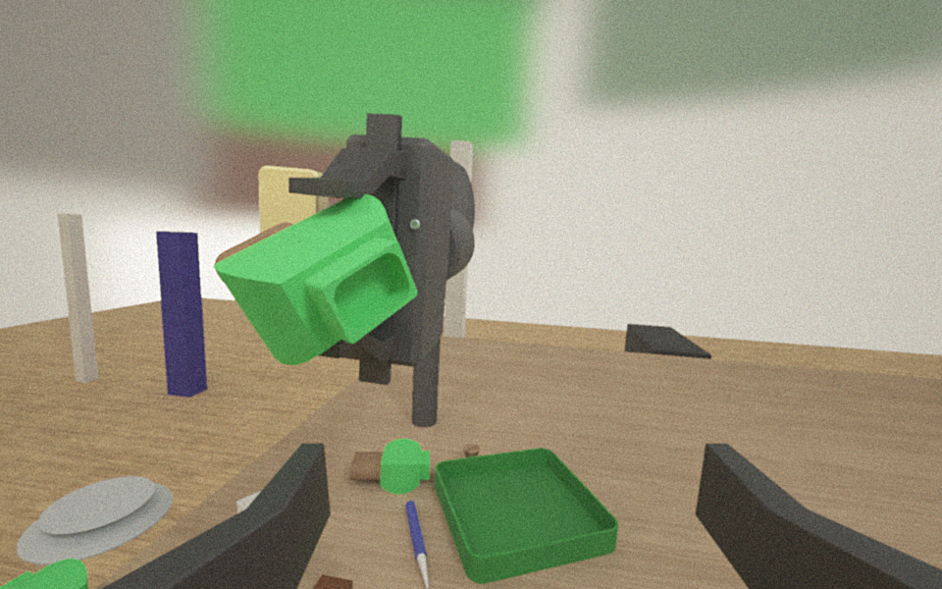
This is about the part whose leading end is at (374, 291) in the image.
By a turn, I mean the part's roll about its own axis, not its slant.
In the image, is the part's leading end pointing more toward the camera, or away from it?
toward

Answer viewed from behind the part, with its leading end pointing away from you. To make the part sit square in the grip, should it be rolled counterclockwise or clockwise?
counterclockwise

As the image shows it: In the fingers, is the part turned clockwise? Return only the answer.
no
